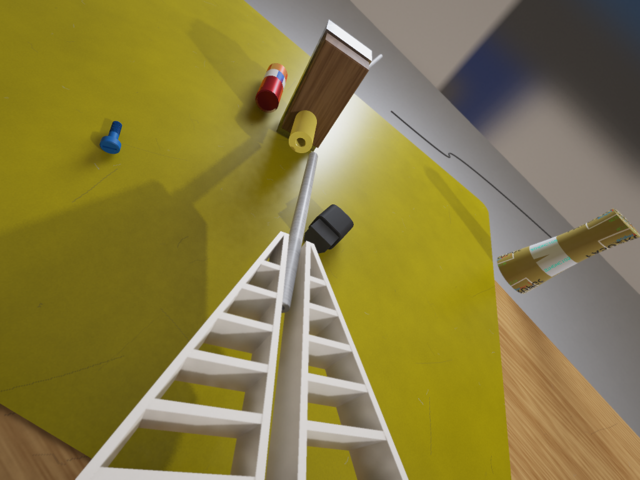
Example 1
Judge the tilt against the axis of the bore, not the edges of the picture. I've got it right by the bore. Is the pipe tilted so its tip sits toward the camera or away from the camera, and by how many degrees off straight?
Tip away from the camera, 10°
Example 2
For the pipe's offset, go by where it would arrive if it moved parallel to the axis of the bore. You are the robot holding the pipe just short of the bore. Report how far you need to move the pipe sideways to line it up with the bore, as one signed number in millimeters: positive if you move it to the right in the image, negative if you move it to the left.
-11 mm
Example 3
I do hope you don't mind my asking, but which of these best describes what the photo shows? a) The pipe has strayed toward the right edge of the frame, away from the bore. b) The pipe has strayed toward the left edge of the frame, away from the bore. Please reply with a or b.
a
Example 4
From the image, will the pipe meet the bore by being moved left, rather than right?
Yes
